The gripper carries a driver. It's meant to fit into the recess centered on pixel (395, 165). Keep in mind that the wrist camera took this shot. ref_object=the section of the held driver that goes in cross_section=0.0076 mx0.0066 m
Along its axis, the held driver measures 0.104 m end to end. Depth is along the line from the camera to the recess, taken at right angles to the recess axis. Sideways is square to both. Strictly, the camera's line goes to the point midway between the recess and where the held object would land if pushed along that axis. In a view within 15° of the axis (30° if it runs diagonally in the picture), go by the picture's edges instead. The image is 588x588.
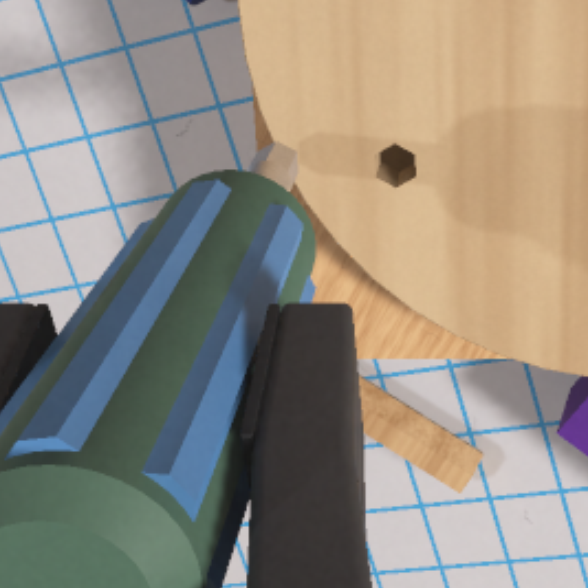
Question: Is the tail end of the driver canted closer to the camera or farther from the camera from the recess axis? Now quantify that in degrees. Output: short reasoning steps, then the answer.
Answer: If it were straight, the driver would be seen about 21° from end-on
It's seen about 22° from end-on
Its tail end leans 22 - 21 = 1° farther from the camera, so its leading end points closer to the camera
Answer: Farther, 1°
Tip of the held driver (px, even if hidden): [278, 161]
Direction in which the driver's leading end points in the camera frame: [0.00, -0.35, 0.94]
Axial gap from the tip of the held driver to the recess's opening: 5.9 mm
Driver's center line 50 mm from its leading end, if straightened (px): [206, 283]
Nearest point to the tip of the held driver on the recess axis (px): [392, 176]
